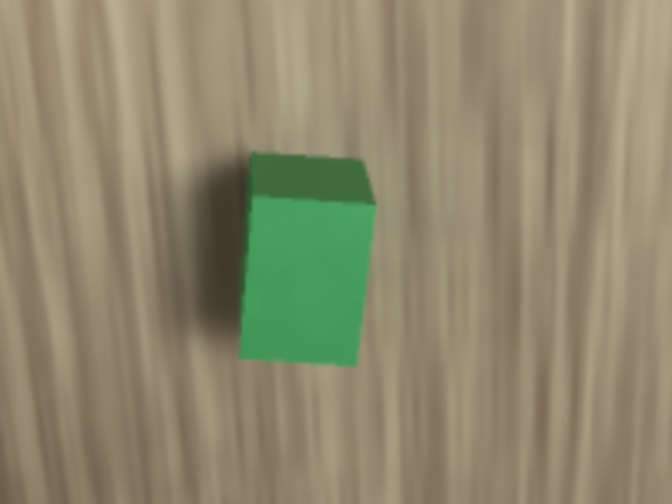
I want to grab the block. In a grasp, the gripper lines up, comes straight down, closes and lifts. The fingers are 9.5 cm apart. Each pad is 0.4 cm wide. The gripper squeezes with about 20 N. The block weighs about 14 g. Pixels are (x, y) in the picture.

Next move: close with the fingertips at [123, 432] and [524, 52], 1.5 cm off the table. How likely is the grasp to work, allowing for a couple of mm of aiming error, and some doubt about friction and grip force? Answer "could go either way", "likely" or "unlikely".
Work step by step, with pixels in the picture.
Way in: clear.
The fingers overlap it by 1.2 cm from their tips.
Width at the pads: 3.3 cm
Once gripped, the pads press on it about 10° from head-on.
Weight: about 14 g
Center of mass: [302, 257], 0.0 cm horizontally from the middle of where it's gripped
The pads can hold that.
Answer: likely
